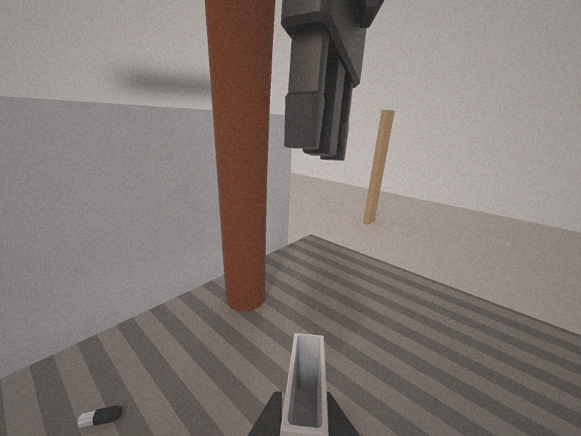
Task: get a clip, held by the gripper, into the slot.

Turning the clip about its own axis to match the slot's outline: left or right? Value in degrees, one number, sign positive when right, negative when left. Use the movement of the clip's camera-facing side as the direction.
18
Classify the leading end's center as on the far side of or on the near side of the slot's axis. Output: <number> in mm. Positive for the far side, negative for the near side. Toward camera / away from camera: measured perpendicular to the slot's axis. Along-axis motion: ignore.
7.3
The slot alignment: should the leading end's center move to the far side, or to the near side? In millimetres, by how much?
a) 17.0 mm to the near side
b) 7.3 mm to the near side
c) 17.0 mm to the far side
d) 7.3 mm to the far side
b
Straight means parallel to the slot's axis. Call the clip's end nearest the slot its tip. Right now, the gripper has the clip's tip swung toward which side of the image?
Left
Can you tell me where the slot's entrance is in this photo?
(307, 370)
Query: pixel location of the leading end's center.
(319, 154)
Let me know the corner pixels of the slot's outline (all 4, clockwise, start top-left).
(297, 334), (320, 336), (322, 428), (286, 424)
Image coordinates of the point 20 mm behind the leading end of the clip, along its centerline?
(327, 68)
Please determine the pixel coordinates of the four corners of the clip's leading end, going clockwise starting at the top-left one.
(282, 146), (314, 147), (344, 160), (322, 159)
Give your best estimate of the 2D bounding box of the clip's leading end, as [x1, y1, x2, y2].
[282, 146, 344, 160]
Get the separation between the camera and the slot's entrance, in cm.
7.9 cm
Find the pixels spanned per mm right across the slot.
3.7
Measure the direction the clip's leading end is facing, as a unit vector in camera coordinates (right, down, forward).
[-0.08, 0.98, 0.19]
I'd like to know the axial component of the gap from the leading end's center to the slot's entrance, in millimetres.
56.8
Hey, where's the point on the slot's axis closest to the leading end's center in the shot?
(319, 151)
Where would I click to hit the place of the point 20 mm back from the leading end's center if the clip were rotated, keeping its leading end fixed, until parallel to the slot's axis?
(324, 68)
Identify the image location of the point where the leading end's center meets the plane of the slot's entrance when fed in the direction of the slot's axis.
(308, 353)
